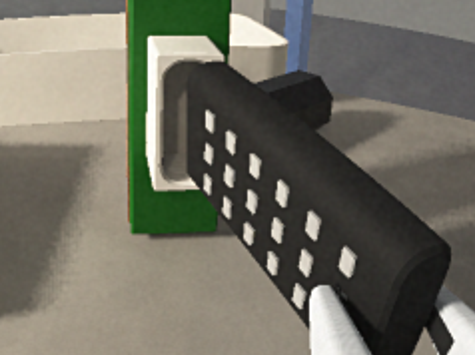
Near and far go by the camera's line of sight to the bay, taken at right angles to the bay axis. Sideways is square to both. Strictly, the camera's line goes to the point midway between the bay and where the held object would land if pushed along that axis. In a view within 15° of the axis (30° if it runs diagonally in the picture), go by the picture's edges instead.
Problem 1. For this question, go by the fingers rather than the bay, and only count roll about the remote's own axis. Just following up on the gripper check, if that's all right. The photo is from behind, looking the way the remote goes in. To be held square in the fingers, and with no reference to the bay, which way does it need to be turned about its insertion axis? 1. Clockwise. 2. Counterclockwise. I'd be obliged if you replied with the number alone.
1

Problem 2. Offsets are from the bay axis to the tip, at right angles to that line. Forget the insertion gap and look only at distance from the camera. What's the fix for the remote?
Move it away from the camera.

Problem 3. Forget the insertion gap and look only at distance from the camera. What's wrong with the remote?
Too close to the camera.

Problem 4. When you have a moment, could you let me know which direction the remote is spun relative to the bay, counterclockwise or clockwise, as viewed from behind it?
Counterclockwise

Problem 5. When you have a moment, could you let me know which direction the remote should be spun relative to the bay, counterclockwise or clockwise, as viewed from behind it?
Clockwise

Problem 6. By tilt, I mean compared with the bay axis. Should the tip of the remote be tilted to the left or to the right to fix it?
The tip should be tilted to the right.

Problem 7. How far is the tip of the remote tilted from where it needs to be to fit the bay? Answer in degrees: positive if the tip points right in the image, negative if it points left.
-12°

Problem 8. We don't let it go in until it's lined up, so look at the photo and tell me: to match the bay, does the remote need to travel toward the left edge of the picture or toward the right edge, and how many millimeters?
Toward the left edge, 5.9 mm

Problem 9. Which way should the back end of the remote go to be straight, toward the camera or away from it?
Toward the camera, by 12°.

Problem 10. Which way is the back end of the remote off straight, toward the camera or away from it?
Away from the camera, by 12°.

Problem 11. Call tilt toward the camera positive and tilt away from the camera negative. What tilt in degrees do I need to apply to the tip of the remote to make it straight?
-12°
